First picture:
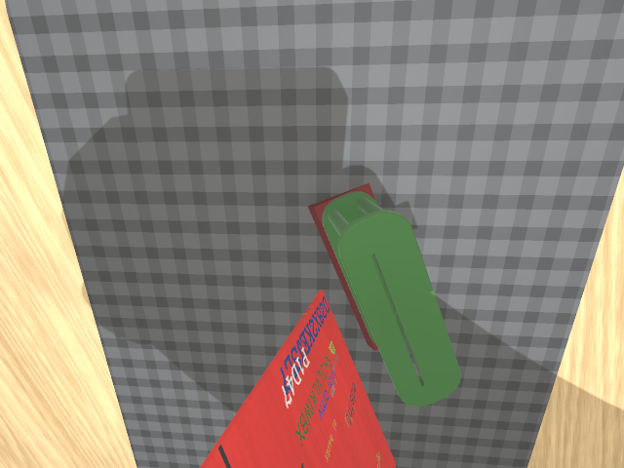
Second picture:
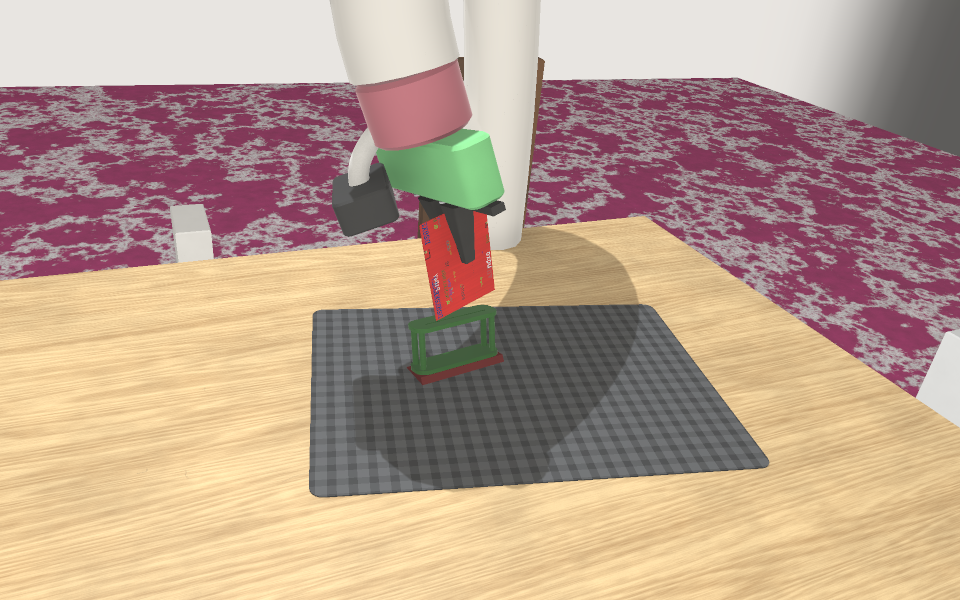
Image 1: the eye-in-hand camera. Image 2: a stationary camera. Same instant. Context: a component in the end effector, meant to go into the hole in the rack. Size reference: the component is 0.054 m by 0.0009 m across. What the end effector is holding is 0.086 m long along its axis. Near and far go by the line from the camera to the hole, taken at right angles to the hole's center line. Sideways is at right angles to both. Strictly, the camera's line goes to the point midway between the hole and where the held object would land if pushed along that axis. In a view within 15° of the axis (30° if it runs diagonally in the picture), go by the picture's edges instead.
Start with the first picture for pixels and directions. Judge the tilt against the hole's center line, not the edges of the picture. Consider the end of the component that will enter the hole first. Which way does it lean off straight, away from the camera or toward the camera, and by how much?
Away from the camera, 16°
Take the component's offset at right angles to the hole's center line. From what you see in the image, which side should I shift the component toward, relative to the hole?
The right
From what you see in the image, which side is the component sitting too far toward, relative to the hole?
The left
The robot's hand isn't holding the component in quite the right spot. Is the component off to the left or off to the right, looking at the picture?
It's off to the left.
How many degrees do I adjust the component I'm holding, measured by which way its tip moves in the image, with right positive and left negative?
-15°
